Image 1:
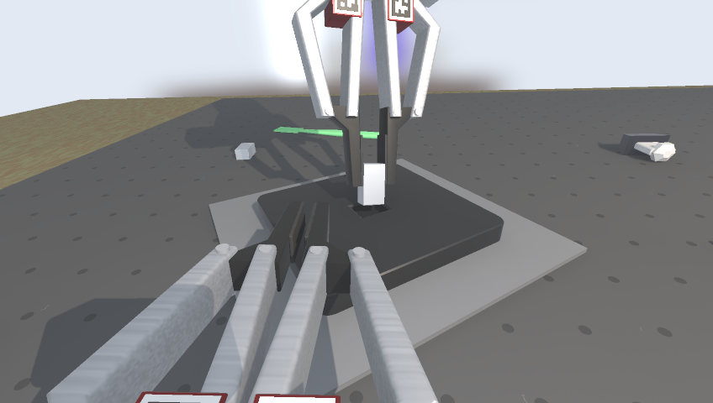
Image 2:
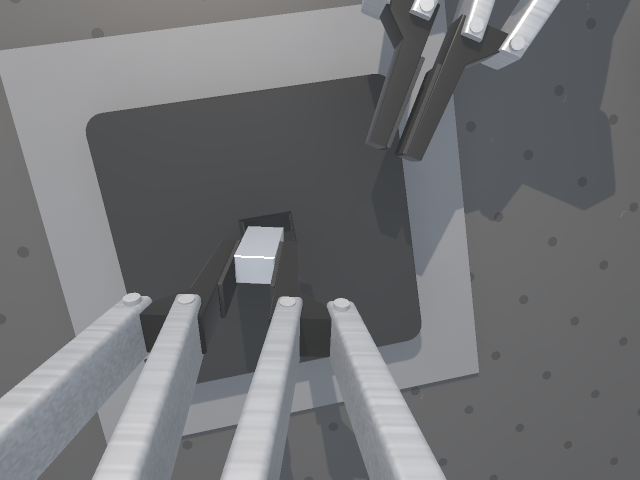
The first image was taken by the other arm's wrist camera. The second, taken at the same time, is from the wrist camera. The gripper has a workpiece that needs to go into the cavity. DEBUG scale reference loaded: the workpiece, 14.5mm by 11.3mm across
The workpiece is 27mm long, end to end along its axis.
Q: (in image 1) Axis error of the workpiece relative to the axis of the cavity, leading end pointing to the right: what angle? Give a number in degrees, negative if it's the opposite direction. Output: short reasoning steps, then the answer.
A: Leading end at (370, 203)
20 mm back along its center line: (371, 173)
If it were straight, that would be at (370, 175)
The difference has a component of 0.9 px to the right
At about 1.55 px/mm, that's 0.9 / 1.55 = 0.6 mm
Its back end leans asin(0.6 / 20) = 2° that way, so its leading end points to the left
=> -2
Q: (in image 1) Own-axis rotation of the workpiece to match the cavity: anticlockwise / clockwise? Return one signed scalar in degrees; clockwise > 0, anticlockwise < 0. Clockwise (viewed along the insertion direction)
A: -10
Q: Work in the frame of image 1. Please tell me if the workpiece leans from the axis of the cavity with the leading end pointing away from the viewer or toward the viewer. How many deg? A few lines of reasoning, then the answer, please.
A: If it were straight, the workpiece would be seen about 62° from end-on
It's seen about 80° from end-on
Its back end leans 80 - 62 = 18° away from the viewer, so its leading end points toward the viewer
=> toward, 18 degrees
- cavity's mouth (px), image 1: (369, 207)
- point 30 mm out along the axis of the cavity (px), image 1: (368, 165)
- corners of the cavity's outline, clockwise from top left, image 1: (350, 205), (375, 198), (389, 208), (362, 216)
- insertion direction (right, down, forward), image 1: [0.03, 0.88, 0.47]
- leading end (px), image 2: (266, 238)
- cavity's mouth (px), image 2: (269, 237)
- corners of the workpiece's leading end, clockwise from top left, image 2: (248, 225), (283, 227), (283, 251), (249, 250)
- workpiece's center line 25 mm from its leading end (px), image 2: (255, 268)
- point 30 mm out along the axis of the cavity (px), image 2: (267, 251)
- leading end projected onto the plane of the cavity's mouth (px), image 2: (266, 237)
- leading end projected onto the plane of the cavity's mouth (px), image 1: (370, 206)
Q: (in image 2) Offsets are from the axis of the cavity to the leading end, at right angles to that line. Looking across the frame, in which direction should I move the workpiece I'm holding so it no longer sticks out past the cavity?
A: To the right.
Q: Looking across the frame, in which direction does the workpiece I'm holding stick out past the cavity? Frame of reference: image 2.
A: To the left.
